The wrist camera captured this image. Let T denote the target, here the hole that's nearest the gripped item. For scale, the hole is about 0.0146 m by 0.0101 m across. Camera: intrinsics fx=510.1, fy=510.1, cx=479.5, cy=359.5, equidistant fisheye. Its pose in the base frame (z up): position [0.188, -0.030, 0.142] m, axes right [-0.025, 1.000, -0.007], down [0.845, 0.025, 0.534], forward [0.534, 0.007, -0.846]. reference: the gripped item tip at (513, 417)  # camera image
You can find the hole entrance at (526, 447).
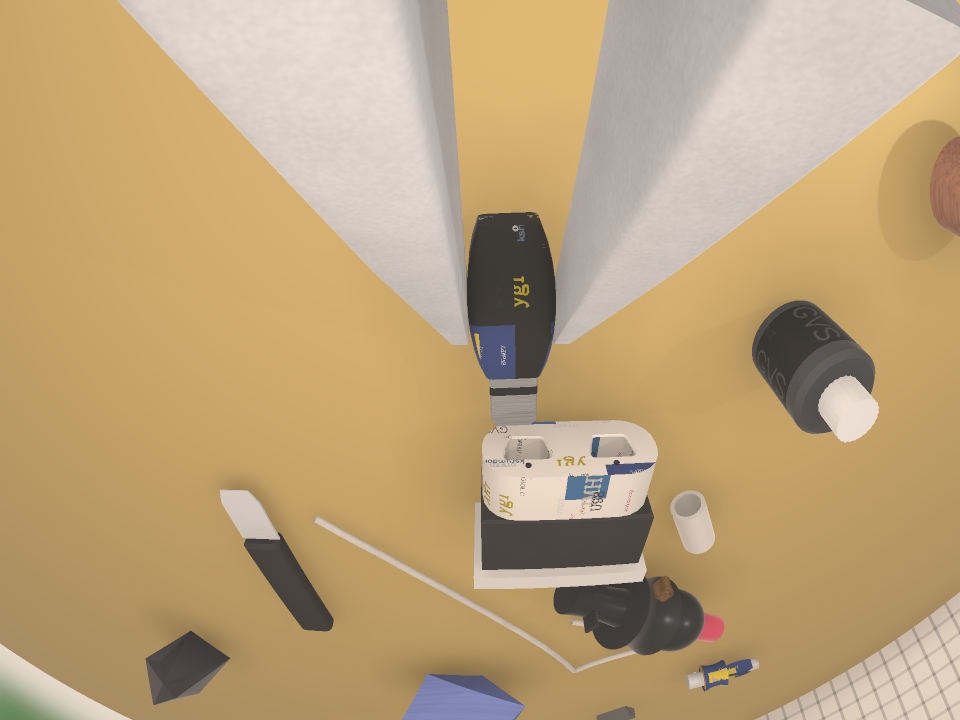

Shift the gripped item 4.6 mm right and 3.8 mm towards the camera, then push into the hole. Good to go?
No. Swing the gripped item's tail end 2° right, pivoting on its leading end. Then make that move, and push it straight in.
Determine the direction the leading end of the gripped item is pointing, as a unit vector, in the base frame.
[1.00, 0.08, 0.00]
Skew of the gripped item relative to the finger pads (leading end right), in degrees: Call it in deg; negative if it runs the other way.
2
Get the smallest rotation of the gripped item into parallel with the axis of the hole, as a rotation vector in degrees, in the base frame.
[0, 0, -2]
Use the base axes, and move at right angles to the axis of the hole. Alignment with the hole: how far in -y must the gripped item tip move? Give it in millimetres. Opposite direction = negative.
-4.3
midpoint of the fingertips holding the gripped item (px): (510, 320)
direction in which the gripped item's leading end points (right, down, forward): [0.05, 0.85, 0.53]
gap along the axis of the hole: 9.0 mm
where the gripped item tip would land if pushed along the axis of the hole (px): (512, 439)
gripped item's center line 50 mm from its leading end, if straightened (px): (517, 269)
